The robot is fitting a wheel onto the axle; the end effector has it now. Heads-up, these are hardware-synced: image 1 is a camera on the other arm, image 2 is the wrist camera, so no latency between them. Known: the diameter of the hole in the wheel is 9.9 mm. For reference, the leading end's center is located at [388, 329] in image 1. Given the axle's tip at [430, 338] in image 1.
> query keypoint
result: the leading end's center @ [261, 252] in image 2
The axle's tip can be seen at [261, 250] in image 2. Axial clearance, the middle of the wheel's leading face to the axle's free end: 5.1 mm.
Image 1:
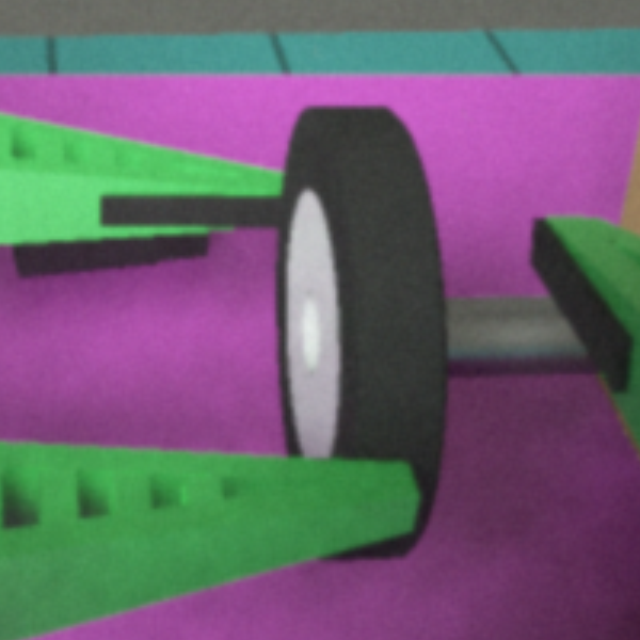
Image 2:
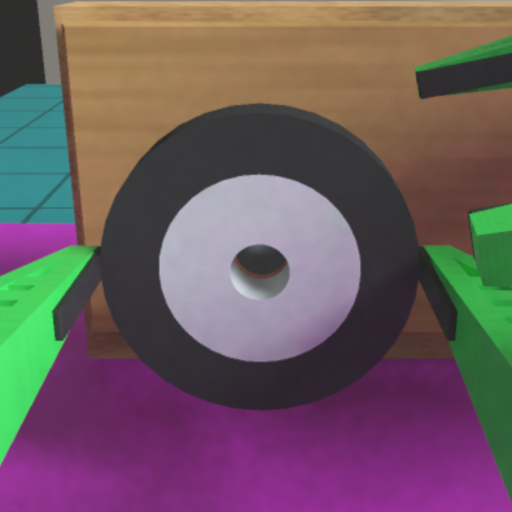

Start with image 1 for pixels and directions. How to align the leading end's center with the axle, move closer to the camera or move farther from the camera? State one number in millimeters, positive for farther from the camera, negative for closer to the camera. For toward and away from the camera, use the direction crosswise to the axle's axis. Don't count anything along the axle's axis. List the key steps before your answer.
Image 1: leading end at [388, 329], axle at [430, 338]
Image 2: leading end at [261, 252], axle at [261, 250]
Let g be the gap along the axis, d the offset away from image 1's camera, and s the offset downward in image 1
s ≈ -1.1 mm
In image 1 it looks 4.7 mm out along the axis: 0.97 g + 0.25 d = 4.7
In image 2 it looks 0.0 mm across the axis (right is positive): -0.77 d + 0.64 s = 0.0
Solving: g = 5.1 mm, d = -0.9 mm
Answer: 0.9
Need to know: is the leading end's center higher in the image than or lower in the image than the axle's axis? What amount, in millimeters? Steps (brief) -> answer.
Leading end at [388, 329], axle at [430, 338]
Gap along the axis ≈ 5.1 mm
Pushed straight on, it lands at [431, 328]
Its miss has a component of 9.8 px up in the image
Scale that way ≈ 8.52 px/mm
Offset = 9.8 / 8.52 = 1.2 mm
Answer: higher, 1.2 mm
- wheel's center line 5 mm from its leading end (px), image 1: [346, 331]
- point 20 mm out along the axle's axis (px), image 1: [262, 343]
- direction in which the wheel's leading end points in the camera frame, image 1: [1.00, -0.02, 0.10]
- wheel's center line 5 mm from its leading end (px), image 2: [260, 263]
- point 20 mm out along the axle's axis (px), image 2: [258, 294]
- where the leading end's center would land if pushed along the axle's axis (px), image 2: [262, 242]
